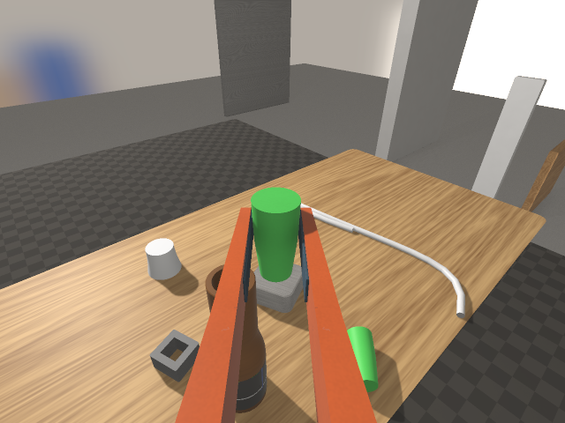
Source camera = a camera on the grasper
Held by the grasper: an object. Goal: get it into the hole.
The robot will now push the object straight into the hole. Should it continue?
Not yet. Shift the object 21.7 mm left and 9.5 mm farther from the camera. Then guide it straight in.
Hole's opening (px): (230, 279)
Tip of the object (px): (275, 270)
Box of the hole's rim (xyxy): [211, 266, 249, 294]
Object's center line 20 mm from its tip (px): (275, 235)
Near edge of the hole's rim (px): (230, 294)
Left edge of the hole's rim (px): (211, 281)
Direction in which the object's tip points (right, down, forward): [0.00, 0.83, 0.55]
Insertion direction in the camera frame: [0.00, 0.83, 0.55]
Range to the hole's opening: 16.5 cm
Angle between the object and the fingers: 89.9 deg
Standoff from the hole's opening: 13.2 mm
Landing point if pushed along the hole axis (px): (275, 290)
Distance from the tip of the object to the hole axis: 23.7 mm
